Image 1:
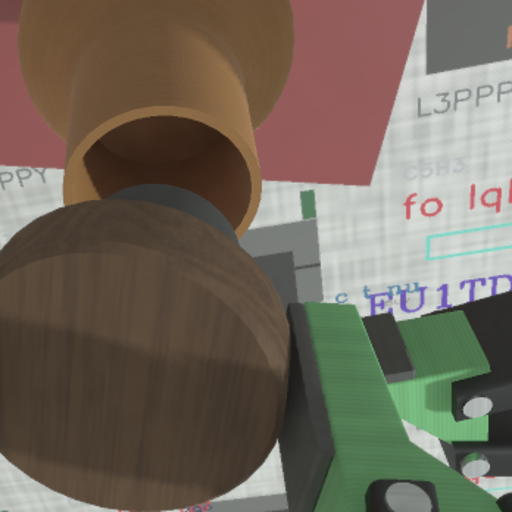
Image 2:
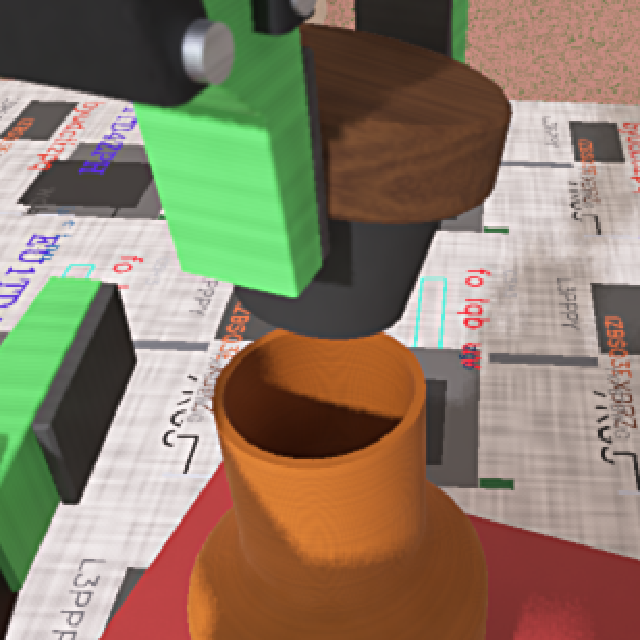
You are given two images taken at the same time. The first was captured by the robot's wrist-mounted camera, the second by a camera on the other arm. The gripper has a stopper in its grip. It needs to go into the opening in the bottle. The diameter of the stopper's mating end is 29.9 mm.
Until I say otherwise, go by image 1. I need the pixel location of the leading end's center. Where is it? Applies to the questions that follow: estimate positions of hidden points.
(159, 258)
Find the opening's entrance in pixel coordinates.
(161, 194)
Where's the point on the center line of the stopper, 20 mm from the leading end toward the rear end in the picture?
(134, 332)
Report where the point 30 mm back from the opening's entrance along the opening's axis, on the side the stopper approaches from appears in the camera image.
(167, 314)
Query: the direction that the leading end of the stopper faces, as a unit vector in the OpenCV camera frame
[0.21, -0.54, 0.81]
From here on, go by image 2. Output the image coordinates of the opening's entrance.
(320, 388)
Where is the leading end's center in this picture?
(321, 292)
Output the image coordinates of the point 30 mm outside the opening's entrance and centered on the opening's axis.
(303, 230)
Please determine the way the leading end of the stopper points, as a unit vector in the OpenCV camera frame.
[-0.21, 0.85, 0.49]
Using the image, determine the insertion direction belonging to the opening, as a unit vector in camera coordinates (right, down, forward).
[-0.03, 0.77, 0.64]
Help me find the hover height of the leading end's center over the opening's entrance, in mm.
18.9
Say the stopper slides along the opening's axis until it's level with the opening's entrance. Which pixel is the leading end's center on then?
(330, 386)
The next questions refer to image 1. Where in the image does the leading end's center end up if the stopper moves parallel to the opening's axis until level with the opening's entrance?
(157, 187)
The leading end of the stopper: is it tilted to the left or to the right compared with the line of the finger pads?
Right
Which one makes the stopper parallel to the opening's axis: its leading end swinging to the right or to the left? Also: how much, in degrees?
11 deg left
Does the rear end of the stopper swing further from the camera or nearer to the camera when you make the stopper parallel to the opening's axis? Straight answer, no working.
Further
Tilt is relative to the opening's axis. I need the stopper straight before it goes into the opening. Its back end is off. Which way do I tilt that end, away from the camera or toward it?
Away from the camera.
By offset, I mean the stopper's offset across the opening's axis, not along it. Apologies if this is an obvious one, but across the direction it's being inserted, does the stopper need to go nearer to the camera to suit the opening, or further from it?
further
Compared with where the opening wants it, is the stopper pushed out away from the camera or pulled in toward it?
Pulled in
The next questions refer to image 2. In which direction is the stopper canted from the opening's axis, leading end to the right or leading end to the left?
Left
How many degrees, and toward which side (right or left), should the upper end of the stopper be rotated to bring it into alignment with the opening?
12° to the left
